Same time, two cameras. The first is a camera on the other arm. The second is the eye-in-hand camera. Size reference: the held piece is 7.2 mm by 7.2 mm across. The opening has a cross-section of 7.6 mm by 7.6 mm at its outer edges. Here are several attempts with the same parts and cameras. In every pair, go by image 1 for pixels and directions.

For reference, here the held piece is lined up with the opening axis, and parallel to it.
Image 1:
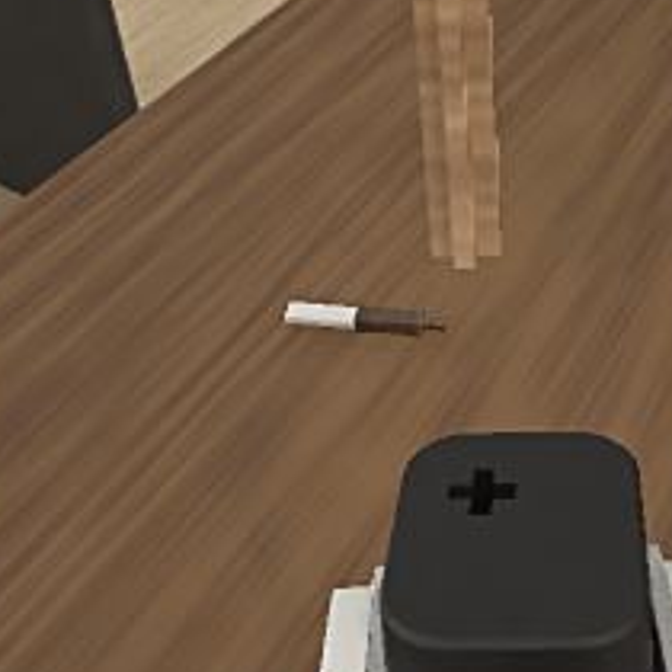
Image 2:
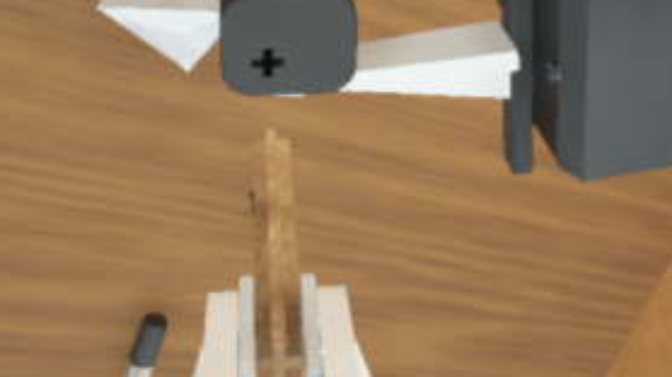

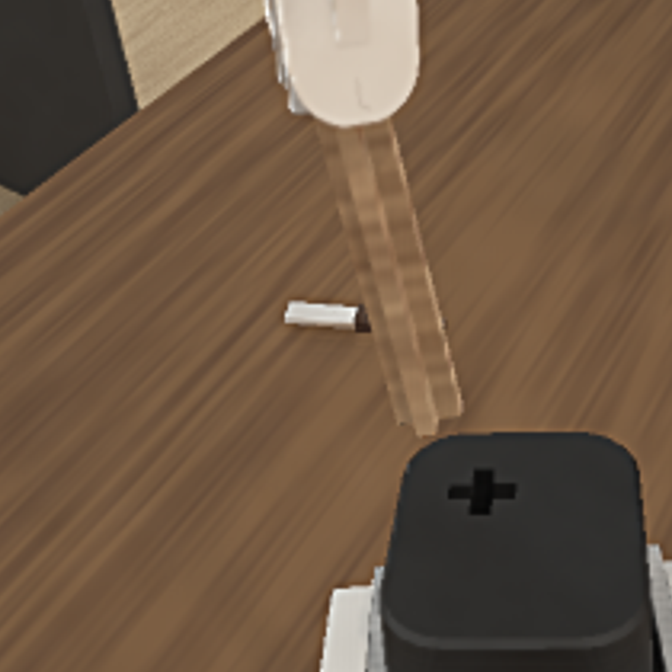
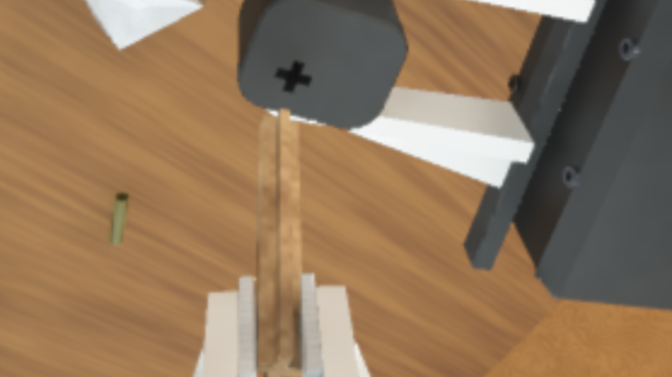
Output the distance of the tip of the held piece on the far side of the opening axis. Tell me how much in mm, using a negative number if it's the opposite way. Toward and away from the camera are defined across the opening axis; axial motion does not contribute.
2.3
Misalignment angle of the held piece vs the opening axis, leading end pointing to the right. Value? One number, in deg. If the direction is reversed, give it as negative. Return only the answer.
9
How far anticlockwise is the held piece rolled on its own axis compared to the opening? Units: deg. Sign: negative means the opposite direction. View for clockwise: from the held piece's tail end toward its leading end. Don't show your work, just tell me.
0
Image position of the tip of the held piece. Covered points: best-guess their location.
[430, 416]
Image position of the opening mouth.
[482, 491]
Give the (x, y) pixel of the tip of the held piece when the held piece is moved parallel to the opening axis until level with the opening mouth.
[436, 482]

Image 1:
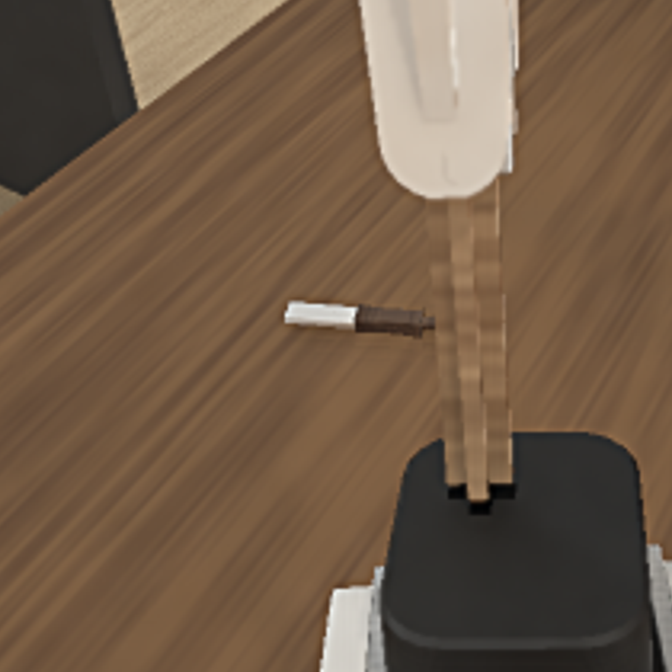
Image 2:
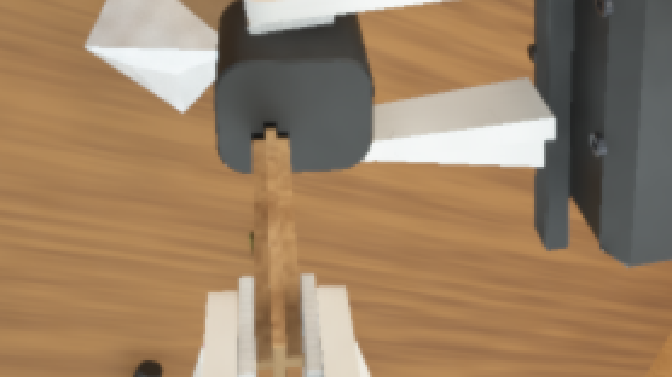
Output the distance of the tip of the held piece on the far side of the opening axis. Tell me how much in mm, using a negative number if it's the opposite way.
0.0
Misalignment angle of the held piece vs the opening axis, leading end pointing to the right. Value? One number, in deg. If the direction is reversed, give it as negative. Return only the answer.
0
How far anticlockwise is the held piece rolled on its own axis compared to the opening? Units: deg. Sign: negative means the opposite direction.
0
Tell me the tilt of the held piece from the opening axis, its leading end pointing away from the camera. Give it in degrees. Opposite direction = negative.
0
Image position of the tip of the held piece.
[480, 479]
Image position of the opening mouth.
[482, 491]
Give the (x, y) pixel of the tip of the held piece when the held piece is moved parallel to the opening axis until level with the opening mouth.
[481, 491]

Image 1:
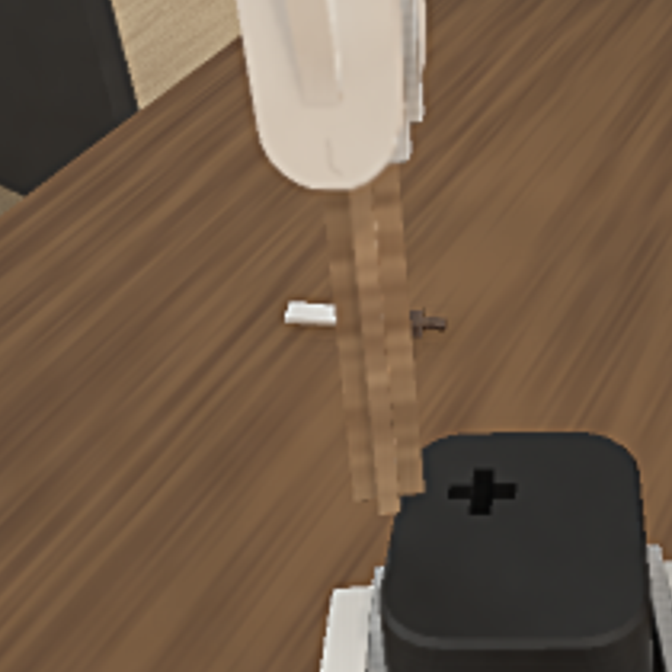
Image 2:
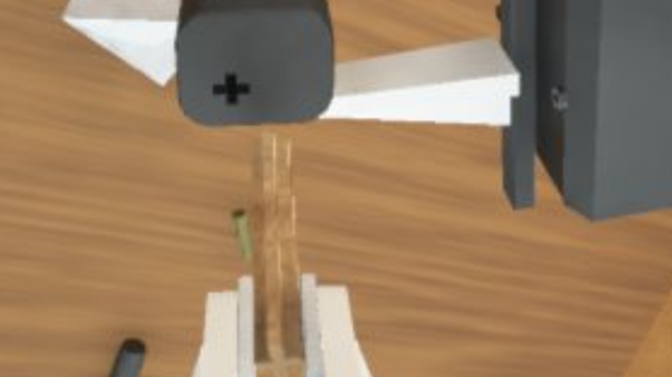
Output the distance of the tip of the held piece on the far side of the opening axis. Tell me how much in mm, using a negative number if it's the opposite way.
-6.2
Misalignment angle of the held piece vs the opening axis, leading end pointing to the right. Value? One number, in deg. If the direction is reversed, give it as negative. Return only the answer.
0
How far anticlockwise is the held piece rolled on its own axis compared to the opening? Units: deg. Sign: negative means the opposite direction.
10
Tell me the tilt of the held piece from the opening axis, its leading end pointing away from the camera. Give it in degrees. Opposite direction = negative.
0
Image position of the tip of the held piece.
[389, 492]
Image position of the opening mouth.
[482, 491]
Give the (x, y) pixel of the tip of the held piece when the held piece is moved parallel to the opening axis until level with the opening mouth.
[393, 541]

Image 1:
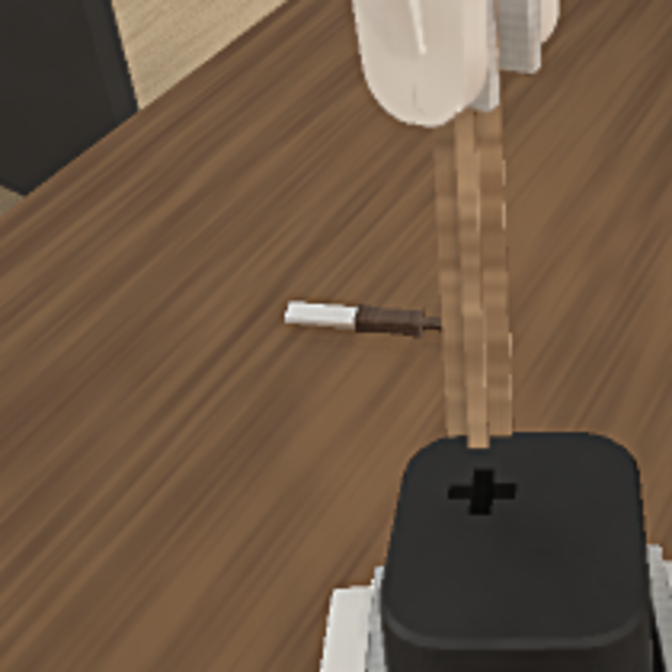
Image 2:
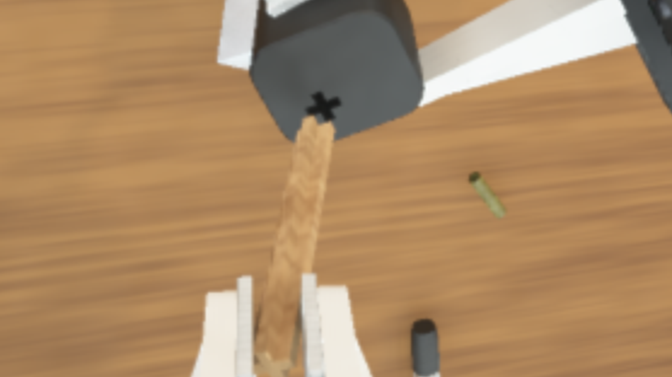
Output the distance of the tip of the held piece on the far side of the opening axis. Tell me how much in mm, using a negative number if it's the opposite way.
1.5
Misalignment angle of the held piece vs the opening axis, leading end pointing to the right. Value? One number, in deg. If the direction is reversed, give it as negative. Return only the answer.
-1
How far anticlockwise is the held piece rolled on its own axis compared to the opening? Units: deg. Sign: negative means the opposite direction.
1
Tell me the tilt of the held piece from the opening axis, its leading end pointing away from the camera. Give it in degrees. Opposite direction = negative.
-8
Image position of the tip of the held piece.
[480, 433]
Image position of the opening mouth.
[482, 491]
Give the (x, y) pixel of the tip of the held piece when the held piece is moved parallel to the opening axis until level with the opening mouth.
[483, 482]
